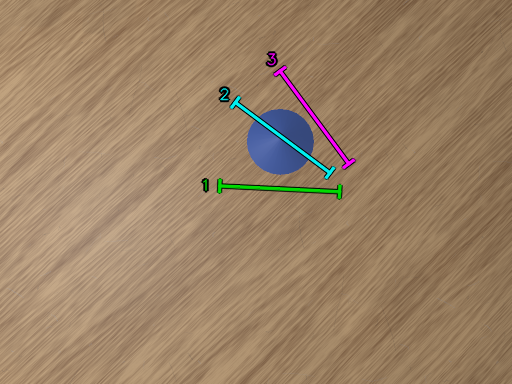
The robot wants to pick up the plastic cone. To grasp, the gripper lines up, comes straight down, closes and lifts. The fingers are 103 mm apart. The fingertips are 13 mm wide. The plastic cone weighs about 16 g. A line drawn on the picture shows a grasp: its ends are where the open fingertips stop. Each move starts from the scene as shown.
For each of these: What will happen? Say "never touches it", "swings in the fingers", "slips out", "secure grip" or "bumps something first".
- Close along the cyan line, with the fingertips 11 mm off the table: slips out
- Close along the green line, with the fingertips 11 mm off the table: never touches it
